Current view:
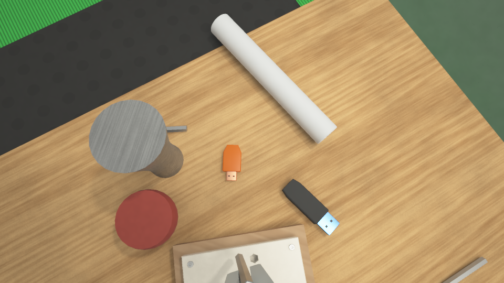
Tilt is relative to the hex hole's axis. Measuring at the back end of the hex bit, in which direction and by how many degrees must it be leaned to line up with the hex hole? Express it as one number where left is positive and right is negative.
+5°
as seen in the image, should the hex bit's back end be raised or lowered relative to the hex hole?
it should be raised.
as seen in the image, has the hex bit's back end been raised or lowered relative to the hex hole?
it's been lowered.
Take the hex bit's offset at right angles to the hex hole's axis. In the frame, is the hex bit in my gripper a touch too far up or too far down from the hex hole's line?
up
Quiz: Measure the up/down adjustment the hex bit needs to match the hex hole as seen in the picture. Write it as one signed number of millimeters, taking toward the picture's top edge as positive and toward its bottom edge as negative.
-3.0 mm
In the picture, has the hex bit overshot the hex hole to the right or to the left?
It has overshot to the left.
